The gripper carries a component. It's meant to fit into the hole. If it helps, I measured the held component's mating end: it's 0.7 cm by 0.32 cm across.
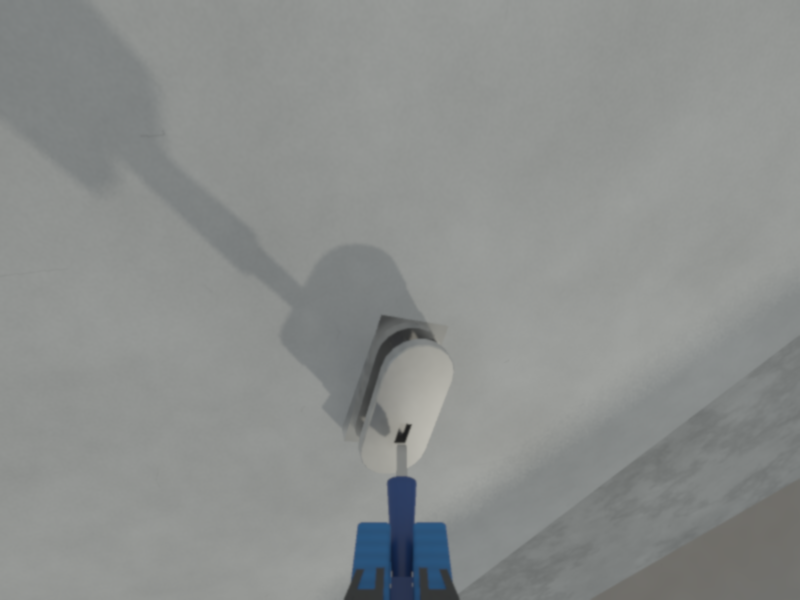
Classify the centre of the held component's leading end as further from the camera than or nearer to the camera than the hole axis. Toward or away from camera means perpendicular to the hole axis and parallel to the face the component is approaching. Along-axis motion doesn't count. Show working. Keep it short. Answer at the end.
Tip at x=401, y=450, hole at x=402, y=433
Gap along the axis ≈ 3.6 mm
Pushed straight in, it lands at x=398, y=441
Its miss has a component of 6.1 px further from the camera
Scale that way ≈ 2.27 px/mm
Offset = 6.1 / 2.27 = 2.7 mm
Final answer: further
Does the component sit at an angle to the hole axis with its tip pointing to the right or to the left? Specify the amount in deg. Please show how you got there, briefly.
Tip at x=401, y=450
30 mm back along its center line: x=401, y=561
If it were straight, that would be at x=434, y=545
The difference has a component of 36.9 px to the left
At about 4.25 px/mm, that's 36.9 / 4.25 = 8.7 mm
Its tail end leans asin(8.7 / 30) = 17° that way, so its tip points to the right
Final answer: right, 17°
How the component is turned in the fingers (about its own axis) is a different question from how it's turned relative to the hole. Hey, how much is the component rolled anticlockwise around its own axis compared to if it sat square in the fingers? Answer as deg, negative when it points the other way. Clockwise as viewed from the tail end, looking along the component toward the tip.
0
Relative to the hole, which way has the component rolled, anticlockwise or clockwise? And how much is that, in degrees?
anticlockwise, 18°
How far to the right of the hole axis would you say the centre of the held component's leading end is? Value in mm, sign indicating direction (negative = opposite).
-2.1
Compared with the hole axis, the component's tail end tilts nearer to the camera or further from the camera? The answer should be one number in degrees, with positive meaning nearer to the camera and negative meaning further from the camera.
-6
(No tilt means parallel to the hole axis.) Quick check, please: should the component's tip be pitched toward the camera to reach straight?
No
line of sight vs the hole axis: 46°
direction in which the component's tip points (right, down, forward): [0.00, -0.54, 0.84]
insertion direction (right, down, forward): [-0.26, -0.37, 0.89]
